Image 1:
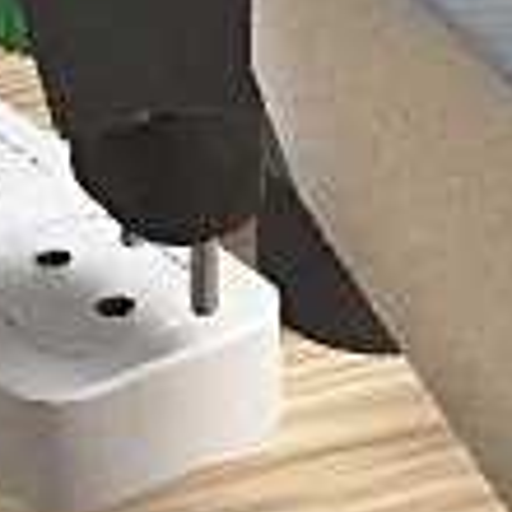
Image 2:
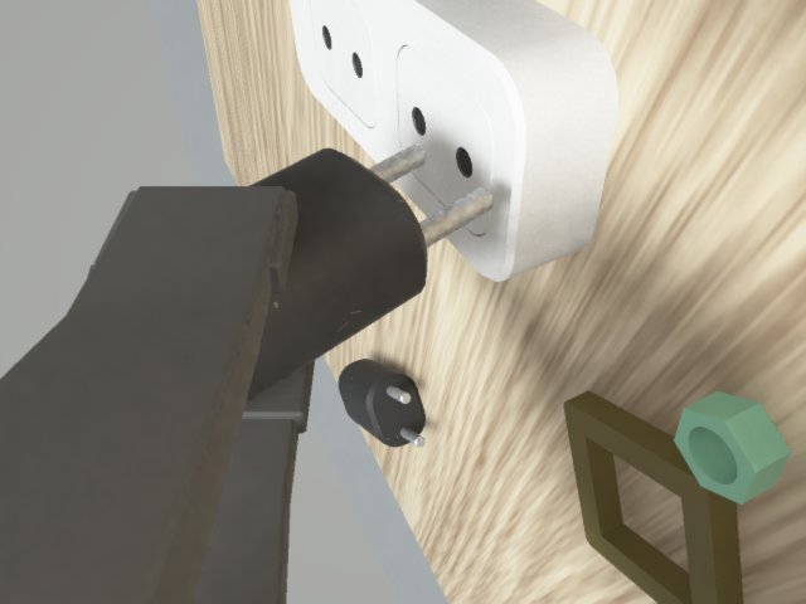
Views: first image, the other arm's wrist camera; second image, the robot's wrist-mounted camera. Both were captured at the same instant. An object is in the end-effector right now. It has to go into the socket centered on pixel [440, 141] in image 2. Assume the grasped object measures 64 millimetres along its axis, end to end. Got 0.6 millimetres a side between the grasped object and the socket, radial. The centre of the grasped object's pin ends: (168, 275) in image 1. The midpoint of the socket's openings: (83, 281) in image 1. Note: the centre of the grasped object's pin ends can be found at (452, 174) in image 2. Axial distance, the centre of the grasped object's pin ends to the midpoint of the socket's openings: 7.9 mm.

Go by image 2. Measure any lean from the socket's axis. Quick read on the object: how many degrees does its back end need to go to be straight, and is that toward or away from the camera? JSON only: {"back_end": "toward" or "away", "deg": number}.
{"back_end": "away", "deg": 6}
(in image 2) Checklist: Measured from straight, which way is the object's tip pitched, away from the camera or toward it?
The tip is pitched 6° away from the camera.
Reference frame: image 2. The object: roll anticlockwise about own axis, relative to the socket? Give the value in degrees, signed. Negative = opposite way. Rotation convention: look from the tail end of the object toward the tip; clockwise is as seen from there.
0
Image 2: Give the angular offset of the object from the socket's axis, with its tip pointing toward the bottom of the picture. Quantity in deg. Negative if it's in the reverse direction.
-9
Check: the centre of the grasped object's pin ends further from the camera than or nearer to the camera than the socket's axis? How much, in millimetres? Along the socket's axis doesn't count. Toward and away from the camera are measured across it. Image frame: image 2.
Nearer, 17.3 mm
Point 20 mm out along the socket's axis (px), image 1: (74, 172)
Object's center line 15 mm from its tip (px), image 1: (166, 199)
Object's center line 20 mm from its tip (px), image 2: (365, 223)
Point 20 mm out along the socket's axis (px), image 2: (354, 168)
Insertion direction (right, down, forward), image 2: [0.88, -0.34, 0.31]
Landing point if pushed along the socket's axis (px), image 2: (488, 162)
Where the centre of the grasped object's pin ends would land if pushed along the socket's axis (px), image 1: (170, 319)
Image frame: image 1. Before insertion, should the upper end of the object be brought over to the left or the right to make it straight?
left
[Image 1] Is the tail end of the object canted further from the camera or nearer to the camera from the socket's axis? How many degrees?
Nearer, 11 degrees
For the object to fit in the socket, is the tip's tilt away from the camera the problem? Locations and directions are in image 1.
Yes
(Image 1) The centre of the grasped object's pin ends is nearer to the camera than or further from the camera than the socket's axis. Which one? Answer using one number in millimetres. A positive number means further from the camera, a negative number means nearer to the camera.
-12.9
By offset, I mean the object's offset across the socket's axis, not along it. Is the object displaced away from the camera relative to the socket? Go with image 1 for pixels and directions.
No
